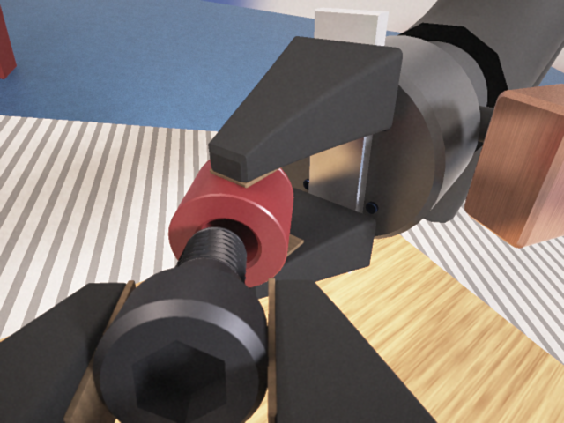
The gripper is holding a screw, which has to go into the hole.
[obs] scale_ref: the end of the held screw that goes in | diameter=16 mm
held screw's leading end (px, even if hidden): (215, 254)
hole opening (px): (227, 246)
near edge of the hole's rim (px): (235, 223)
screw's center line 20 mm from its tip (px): (204, 294)
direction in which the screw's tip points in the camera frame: [-0.06, -0.29, 0.95]
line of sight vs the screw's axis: 24°
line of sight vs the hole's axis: 41°
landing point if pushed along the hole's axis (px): (220, 241)
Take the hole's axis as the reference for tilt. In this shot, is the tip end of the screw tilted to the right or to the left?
It's tilted to the left.
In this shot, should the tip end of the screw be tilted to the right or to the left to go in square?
It should be tilted to the right.
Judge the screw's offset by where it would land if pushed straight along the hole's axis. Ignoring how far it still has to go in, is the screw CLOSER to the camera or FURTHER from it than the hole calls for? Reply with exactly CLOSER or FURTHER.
CLOSER
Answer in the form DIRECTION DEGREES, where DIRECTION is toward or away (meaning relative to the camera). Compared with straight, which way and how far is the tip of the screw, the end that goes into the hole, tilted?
away 19
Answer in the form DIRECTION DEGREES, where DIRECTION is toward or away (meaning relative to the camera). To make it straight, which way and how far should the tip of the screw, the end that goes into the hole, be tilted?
toward 19
